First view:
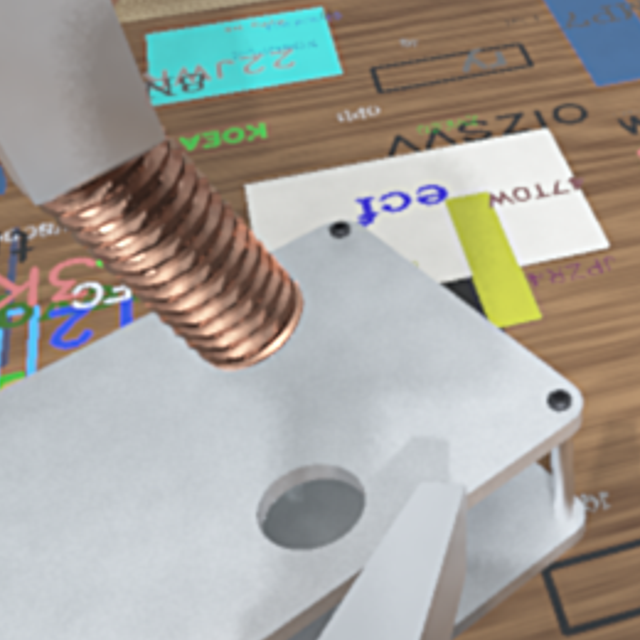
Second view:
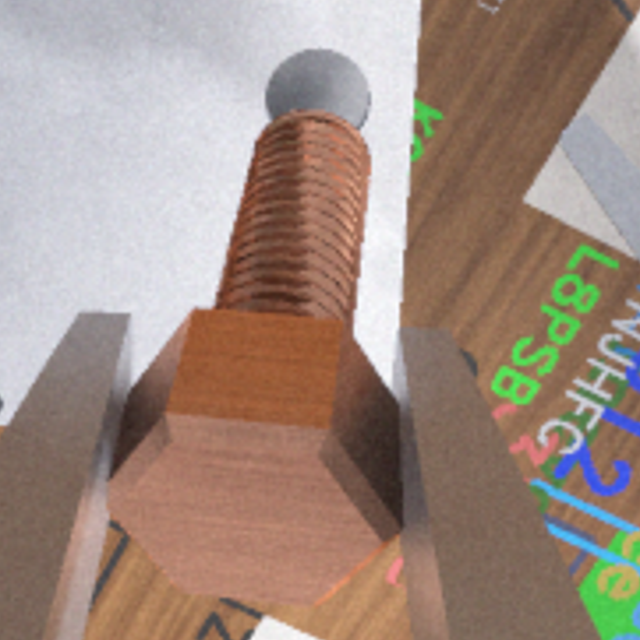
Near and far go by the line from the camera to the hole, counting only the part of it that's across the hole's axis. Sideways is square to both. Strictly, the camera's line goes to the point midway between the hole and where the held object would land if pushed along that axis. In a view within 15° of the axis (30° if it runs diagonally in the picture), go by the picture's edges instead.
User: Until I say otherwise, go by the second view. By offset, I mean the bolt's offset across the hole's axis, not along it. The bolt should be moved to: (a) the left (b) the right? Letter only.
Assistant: b
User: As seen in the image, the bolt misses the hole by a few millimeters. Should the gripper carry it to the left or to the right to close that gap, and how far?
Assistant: To the right, 1.9 mm
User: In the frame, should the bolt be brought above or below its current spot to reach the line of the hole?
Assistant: Below
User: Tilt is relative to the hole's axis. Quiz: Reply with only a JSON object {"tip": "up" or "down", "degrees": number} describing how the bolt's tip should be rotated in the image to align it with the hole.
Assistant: {"tip": "down", "degrees": 18}
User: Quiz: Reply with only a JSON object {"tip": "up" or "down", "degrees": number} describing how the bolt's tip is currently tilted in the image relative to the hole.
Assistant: {"tip": "up", "degrees": 18}
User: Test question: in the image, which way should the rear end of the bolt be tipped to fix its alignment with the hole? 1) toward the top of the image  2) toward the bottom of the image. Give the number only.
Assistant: 1
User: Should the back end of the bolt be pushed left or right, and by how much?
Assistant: Right, 6°
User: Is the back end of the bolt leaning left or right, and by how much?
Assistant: Left, 6°
